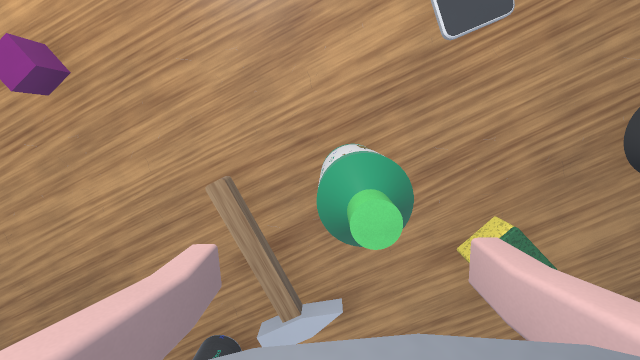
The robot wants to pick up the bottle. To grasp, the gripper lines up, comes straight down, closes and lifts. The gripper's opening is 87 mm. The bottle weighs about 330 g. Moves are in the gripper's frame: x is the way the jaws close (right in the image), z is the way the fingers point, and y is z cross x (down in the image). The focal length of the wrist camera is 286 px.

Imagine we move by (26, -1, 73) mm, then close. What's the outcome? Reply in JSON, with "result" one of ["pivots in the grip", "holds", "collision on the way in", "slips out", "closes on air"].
{"result": "holds"}

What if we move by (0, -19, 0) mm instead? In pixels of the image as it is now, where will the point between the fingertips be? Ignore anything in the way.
(341, 211)

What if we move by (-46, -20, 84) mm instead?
(262, 173)

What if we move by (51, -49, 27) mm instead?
(464, 117)

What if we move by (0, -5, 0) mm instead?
(342, 252)
